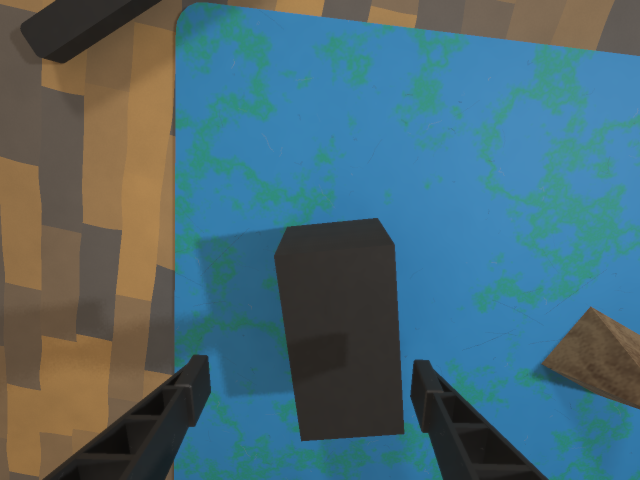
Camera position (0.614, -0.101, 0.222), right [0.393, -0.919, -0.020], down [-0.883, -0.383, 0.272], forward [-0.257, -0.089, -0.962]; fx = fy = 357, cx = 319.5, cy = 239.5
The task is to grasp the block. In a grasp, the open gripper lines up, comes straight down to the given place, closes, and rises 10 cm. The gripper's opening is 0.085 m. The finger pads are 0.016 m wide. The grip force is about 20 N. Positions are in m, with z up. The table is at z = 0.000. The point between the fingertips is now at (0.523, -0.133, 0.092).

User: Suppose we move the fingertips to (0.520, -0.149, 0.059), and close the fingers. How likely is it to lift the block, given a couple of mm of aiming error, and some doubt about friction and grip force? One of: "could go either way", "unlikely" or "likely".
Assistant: could go either way
